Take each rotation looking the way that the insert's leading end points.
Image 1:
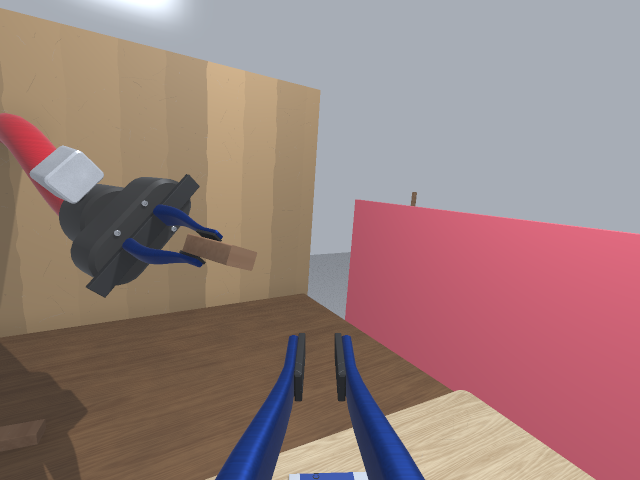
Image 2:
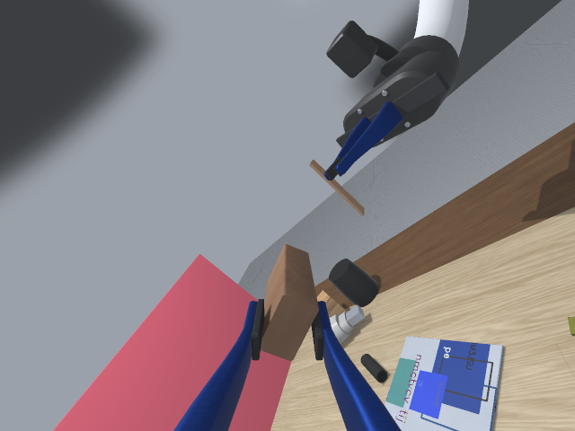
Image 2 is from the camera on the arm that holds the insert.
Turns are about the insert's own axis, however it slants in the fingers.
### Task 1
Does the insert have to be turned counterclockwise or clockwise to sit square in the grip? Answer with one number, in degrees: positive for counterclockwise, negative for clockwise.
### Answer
23
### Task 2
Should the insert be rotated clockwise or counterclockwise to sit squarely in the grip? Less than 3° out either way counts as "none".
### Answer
Counterclockwise
